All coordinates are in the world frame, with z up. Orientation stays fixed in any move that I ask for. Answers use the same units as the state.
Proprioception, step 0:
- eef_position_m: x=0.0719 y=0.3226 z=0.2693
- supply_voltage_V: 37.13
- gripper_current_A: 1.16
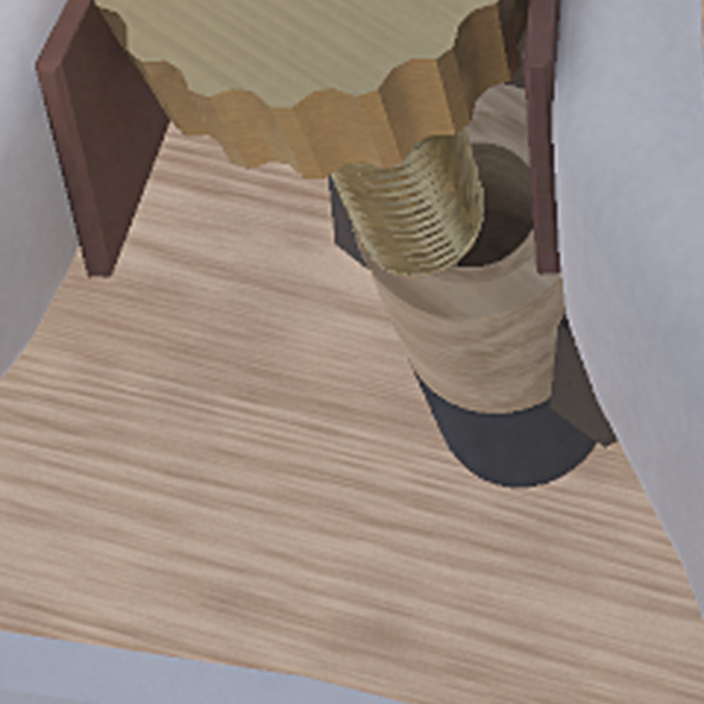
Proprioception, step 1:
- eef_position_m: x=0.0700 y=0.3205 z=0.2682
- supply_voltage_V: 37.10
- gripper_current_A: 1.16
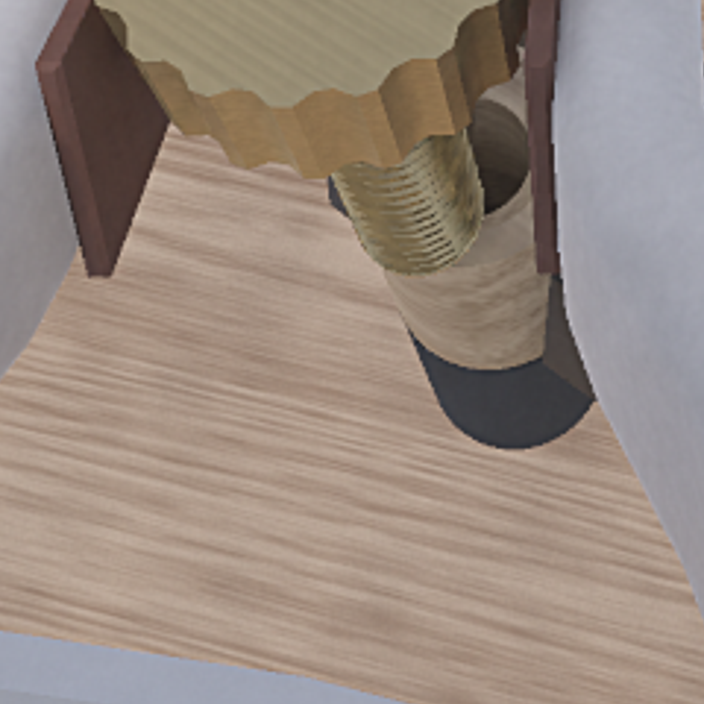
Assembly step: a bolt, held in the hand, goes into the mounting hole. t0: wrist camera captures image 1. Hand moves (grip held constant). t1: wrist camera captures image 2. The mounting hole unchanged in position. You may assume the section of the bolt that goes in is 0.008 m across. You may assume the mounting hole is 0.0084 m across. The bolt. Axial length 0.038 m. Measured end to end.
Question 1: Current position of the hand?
x=0.0700 y=0.3205 z=0.2682

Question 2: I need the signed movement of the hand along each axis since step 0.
x=-0.0019 y=-0.0021 z=-0.0011
